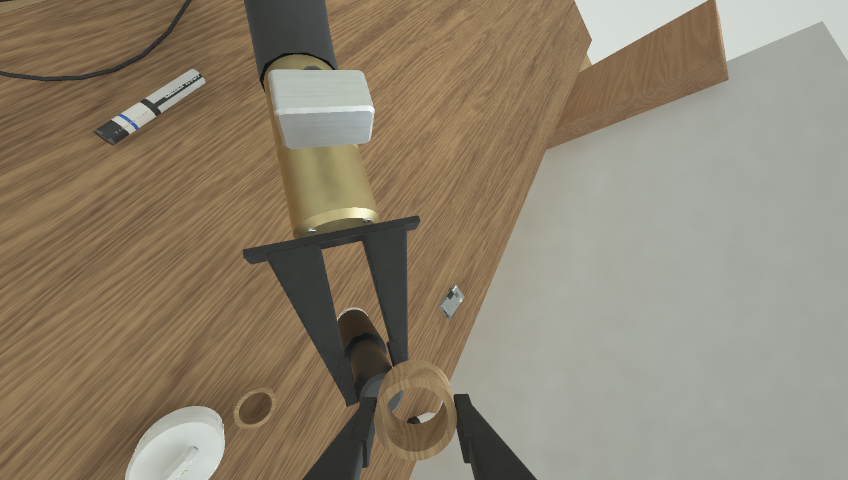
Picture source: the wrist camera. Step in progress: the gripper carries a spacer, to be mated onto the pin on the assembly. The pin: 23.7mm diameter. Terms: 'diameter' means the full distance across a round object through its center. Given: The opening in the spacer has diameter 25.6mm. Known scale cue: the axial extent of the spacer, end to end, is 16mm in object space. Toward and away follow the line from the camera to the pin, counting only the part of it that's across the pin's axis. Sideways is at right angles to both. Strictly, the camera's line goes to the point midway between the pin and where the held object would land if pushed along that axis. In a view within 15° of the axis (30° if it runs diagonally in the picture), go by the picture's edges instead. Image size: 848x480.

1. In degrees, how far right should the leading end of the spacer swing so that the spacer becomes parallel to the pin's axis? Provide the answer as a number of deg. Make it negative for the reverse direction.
-17.5

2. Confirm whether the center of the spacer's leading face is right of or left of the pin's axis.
Right

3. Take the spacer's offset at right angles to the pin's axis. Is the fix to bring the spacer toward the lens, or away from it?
Away from the lens, 8.3 mm.

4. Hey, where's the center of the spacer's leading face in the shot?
[415, 395]

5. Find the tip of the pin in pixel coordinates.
[382, 397]

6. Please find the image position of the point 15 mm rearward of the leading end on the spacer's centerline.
[415, 418]

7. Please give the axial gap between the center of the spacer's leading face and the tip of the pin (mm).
26.2 mm

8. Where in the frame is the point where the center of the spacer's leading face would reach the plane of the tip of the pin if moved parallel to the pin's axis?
[398, 369]

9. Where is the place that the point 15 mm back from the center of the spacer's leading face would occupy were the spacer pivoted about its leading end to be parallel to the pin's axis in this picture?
[427, 415]
